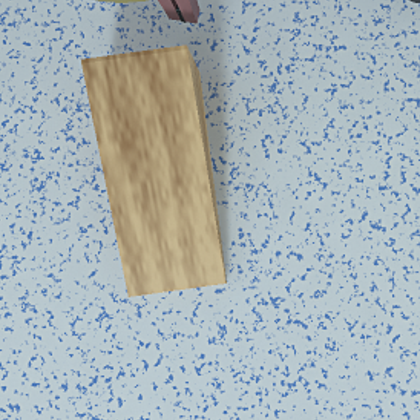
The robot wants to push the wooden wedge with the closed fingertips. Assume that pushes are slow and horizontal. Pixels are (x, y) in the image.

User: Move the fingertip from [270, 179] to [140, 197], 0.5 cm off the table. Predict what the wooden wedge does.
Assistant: It slides, and turns clockwise by about 45° (seen from above).
